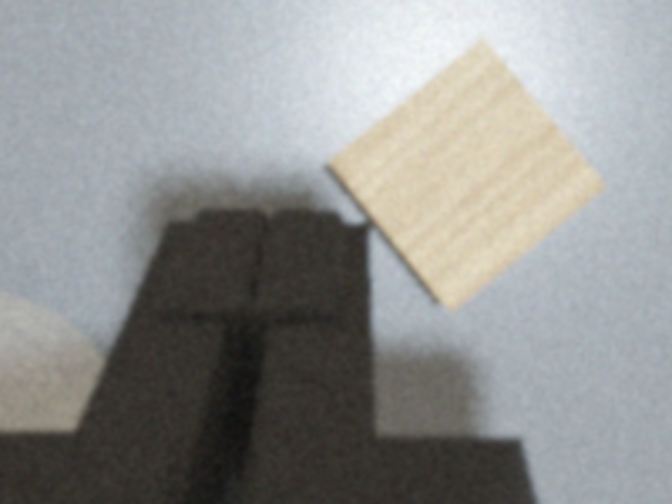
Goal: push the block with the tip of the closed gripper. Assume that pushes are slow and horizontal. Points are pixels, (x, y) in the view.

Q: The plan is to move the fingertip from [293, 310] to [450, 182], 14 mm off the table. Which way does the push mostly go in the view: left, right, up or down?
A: right

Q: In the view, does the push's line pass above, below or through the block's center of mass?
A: Through it

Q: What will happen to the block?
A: It slides along with almost no turn.
